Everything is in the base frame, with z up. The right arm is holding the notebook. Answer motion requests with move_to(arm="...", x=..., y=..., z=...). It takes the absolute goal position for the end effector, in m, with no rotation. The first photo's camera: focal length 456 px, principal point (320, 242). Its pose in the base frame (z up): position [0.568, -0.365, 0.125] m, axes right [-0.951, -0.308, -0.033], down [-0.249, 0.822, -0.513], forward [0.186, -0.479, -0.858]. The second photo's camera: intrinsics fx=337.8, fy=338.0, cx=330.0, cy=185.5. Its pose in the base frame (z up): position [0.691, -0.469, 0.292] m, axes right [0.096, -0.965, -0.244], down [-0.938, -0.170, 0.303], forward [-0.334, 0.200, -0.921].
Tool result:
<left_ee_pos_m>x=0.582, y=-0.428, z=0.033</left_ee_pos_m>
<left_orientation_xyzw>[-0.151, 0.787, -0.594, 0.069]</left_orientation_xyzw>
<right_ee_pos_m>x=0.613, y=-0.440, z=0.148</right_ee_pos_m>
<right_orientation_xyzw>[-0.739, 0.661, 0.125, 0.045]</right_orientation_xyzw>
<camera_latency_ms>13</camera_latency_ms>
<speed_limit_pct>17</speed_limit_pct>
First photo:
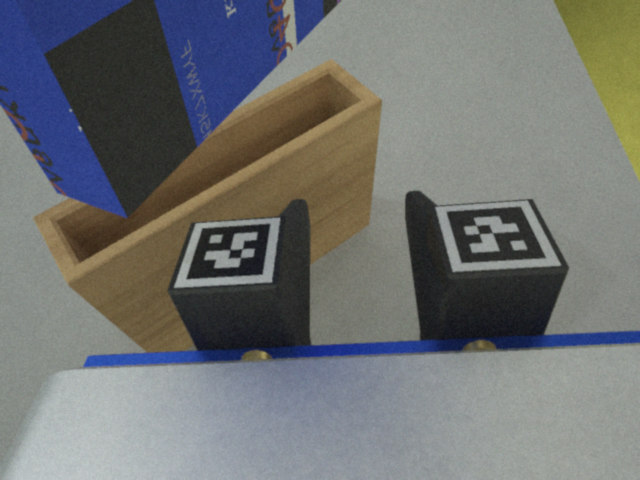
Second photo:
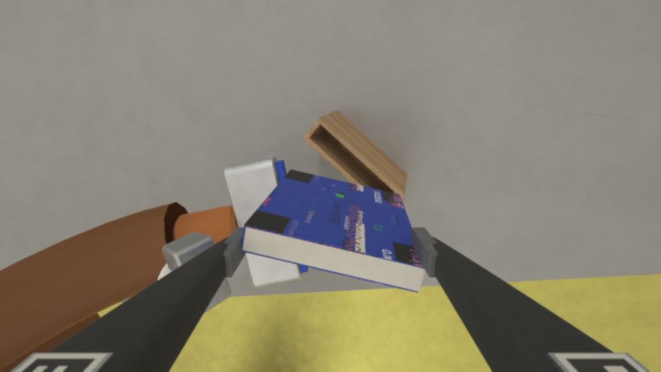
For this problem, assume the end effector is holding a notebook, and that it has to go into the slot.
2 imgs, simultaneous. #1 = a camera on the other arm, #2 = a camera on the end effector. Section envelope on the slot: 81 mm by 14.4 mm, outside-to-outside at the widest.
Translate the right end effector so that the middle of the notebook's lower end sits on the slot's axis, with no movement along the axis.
move_to(arm="right", x=0.624, y=-0.441, z=0.148)

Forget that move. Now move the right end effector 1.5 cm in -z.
move_to(arm="right", x=0.613, y=-0.440, z=0.133)
